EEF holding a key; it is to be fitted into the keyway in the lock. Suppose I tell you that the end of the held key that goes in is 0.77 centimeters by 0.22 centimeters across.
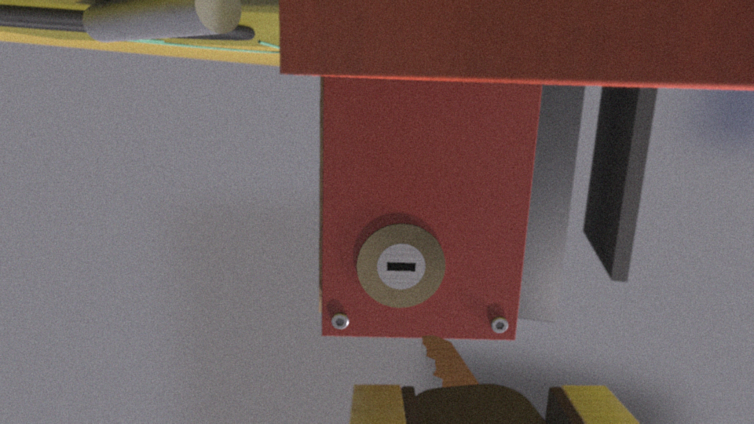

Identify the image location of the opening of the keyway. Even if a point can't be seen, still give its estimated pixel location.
(401, 266)
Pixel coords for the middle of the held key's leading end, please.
(427, 340)
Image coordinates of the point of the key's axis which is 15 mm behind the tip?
(452, 382)
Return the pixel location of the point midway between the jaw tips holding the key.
(479, 410)
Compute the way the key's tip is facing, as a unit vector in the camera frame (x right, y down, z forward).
[-0.20, -0.26, 0.95]
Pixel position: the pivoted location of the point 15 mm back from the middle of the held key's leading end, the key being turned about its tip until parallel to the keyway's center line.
(436, 381)
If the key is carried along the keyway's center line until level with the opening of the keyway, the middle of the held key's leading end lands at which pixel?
(410, 265)
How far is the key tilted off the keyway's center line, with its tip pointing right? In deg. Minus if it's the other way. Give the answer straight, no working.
-10
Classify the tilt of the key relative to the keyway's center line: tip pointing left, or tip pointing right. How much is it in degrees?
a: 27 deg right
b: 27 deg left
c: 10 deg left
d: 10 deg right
c
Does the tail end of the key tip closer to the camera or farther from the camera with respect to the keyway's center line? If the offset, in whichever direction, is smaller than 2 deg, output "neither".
farther
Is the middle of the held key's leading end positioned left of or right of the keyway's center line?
right
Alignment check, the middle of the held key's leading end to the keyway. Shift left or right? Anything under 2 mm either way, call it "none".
left
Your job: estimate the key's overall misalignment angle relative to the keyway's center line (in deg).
11
